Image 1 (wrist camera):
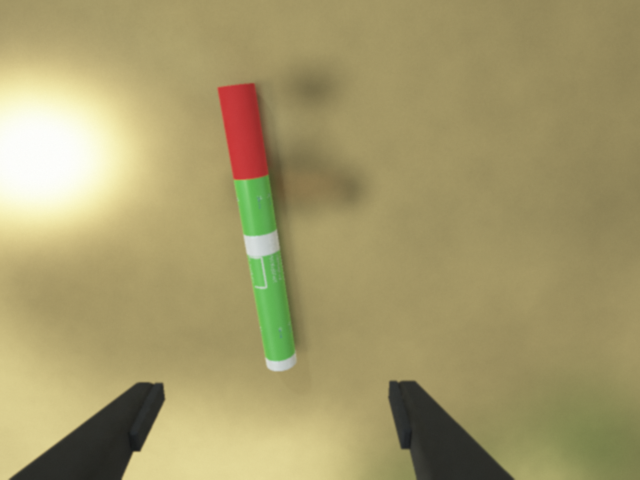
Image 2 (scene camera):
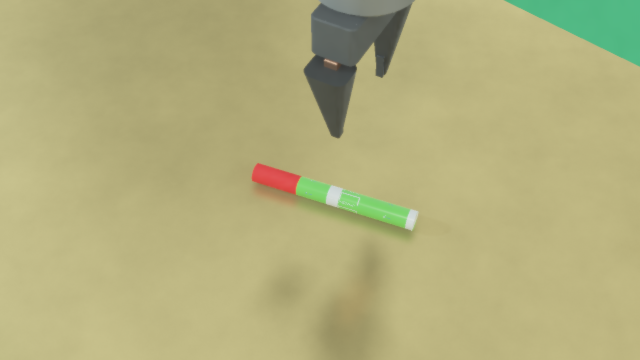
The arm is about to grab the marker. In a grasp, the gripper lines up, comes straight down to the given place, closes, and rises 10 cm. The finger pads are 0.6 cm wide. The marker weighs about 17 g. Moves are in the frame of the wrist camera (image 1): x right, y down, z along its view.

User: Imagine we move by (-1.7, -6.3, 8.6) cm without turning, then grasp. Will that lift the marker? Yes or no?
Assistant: Yes

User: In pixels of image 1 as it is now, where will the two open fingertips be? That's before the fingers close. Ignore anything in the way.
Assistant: (191, 197) and (324, 197)

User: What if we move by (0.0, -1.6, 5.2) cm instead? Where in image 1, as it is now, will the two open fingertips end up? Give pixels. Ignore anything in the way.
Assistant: (210, 307) and (368, 306)

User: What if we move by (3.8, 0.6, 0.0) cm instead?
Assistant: (300, 410) and (522, 408)
